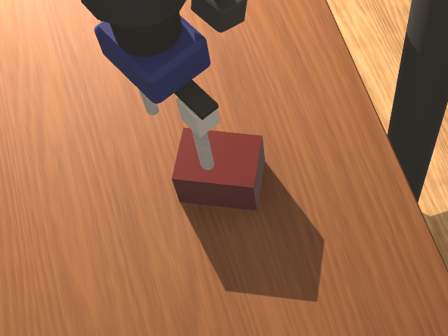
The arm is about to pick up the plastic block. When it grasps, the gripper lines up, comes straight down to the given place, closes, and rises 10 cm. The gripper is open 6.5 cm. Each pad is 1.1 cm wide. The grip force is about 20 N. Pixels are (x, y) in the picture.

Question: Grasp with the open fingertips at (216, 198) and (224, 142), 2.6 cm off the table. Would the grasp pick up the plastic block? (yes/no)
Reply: yes
